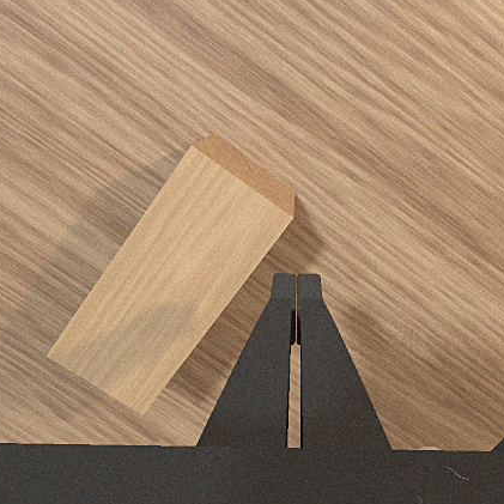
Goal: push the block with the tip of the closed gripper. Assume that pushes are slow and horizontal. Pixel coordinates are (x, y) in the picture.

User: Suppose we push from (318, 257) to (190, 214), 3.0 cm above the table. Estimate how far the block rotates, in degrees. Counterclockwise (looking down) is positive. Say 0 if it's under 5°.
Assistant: 35
